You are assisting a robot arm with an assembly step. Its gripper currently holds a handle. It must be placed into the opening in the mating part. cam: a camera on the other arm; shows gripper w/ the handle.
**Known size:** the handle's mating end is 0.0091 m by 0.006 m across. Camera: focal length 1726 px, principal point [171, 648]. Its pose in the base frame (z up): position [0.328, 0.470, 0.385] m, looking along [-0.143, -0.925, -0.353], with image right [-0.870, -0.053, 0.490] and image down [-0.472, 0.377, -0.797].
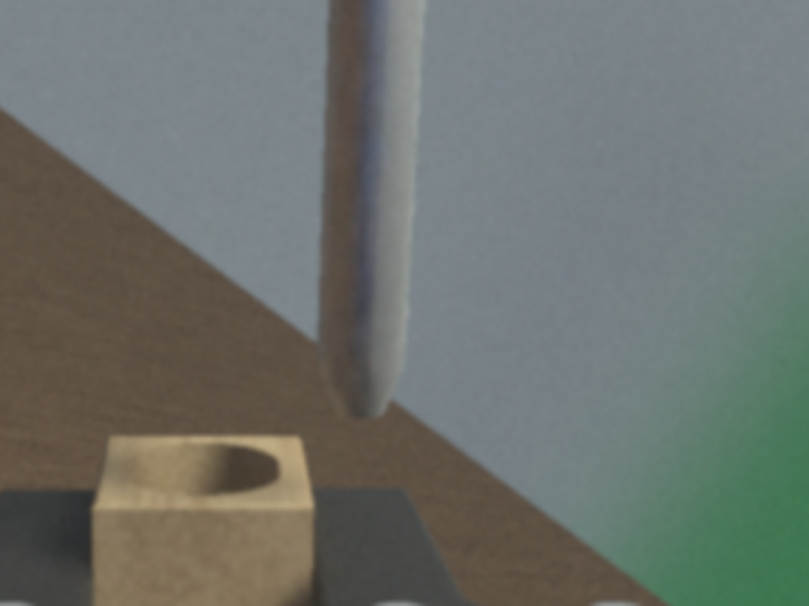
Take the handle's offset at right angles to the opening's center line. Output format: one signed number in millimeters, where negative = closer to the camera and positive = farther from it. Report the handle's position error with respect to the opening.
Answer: -8
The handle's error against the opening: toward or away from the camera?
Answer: Toward
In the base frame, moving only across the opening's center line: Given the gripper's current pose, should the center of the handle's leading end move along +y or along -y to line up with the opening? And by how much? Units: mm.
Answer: 8 mm -y
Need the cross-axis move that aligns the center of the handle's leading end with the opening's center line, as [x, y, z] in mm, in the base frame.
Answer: [10.5, -7.6, -6.0]
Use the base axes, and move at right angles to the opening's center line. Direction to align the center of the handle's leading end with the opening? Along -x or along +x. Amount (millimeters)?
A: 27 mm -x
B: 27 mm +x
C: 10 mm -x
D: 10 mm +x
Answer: D
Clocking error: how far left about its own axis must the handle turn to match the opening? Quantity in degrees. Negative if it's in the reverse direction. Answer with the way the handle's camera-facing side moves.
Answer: 6
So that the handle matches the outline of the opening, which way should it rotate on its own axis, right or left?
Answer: left
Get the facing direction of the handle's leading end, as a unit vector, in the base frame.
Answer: [-0.49, -0.06, -0.87]
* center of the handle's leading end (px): [357, 407]
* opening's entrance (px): [202, 467]
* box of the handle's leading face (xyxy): [331, 397, 383, 418]
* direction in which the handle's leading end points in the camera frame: [0.00, 0.90, 0.43]
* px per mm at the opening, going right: 12.1
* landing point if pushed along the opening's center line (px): [354, 496]
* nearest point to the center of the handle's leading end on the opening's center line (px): [202, 383]
